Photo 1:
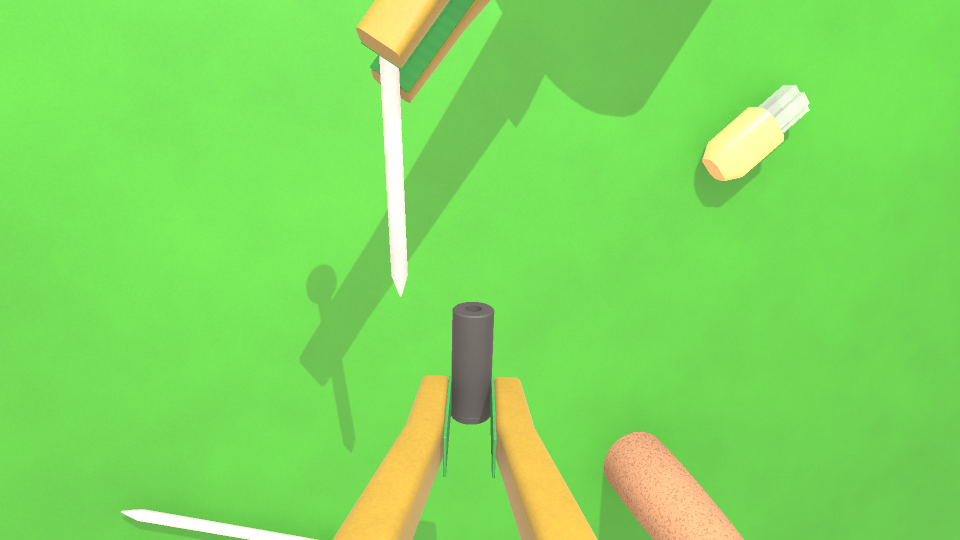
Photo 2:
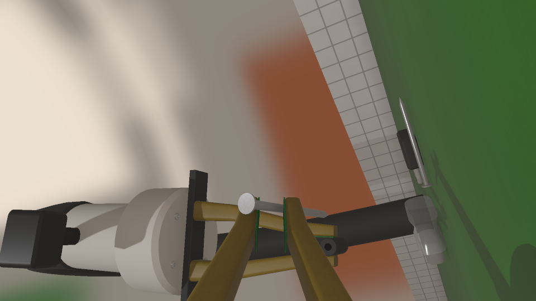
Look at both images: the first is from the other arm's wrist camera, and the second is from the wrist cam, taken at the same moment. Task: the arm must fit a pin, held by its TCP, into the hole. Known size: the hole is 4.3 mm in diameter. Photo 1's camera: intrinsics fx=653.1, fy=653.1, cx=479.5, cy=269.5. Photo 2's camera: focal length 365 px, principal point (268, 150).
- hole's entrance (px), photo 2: (327, 247)

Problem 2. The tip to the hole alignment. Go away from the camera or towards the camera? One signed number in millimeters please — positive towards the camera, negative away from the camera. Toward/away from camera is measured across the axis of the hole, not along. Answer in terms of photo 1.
1.9

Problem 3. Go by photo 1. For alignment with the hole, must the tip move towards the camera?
yes
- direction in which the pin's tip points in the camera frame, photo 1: [-0.01, 0.88, 0.47]
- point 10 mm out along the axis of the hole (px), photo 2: (323, 247)
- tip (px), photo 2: (327, 215)
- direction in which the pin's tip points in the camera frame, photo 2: [0.56, 0.20, 0.80]

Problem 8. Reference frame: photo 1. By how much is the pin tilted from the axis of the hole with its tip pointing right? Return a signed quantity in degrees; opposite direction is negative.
1
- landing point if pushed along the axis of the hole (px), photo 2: (329, 215)
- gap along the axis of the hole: 2.6 mm

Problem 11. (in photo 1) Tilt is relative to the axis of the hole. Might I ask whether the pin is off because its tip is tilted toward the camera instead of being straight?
No

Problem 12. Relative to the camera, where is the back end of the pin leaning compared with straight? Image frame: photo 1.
Toward the camera
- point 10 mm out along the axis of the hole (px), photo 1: (474, 270)
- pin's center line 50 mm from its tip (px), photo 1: (390, 95)
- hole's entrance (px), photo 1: (473, 308)
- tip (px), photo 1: (400, 295)
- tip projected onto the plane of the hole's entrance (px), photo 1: (400, 305)
